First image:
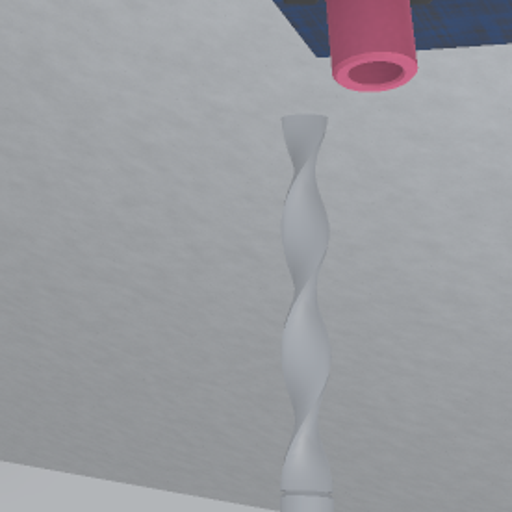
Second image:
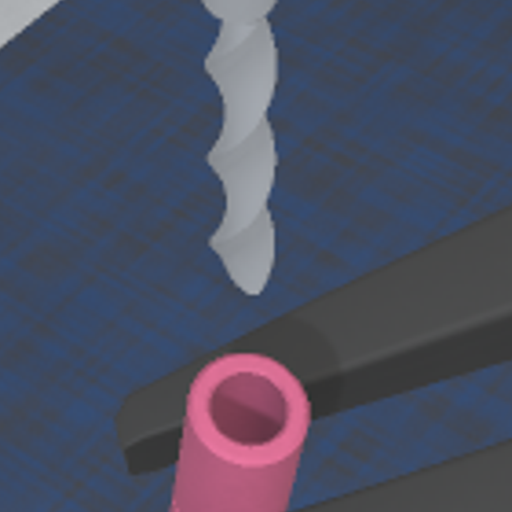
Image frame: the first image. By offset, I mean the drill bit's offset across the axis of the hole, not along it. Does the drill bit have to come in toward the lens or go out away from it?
out

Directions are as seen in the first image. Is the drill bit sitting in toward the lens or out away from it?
in

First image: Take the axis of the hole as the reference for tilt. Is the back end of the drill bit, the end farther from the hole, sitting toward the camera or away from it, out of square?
Away from it

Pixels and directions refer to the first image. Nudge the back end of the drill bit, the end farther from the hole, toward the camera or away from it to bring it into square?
Toward the camera

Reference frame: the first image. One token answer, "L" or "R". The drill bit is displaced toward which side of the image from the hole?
L

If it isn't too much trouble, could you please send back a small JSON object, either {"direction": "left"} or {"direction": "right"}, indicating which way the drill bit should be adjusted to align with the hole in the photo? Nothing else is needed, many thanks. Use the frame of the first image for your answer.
{"direction": "right"}

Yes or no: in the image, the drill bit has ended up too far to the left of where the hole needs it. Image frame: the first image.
Yes

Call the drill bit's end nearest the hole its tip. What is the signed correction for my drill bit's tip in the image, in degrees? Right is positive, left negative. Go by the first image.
-4°

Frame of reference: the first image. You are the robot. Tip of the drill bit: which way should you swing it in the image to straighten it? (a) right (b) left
b

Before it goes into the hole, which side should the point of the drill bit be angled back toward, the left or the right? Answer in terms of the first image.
It should be angled back toward the left.
